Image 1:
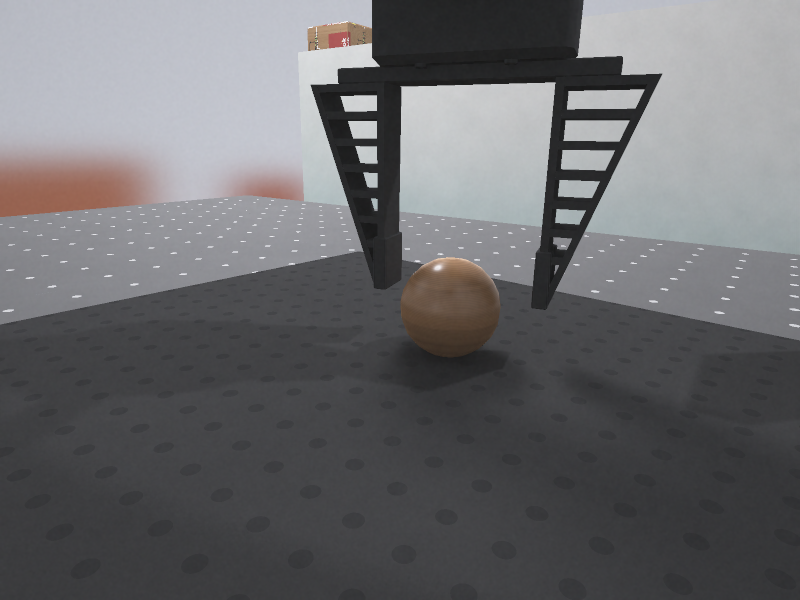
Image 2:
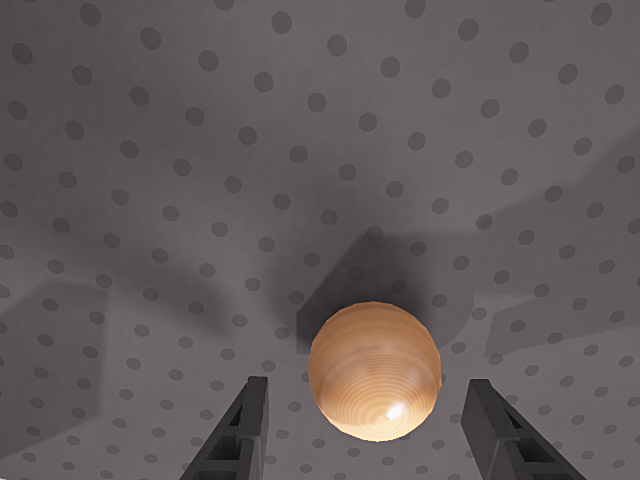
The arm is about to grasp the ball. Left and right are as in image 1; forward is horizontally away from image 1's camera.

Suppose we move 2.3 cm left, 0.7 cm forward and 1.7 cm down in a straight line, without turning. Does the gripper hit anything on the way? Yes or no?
Yes
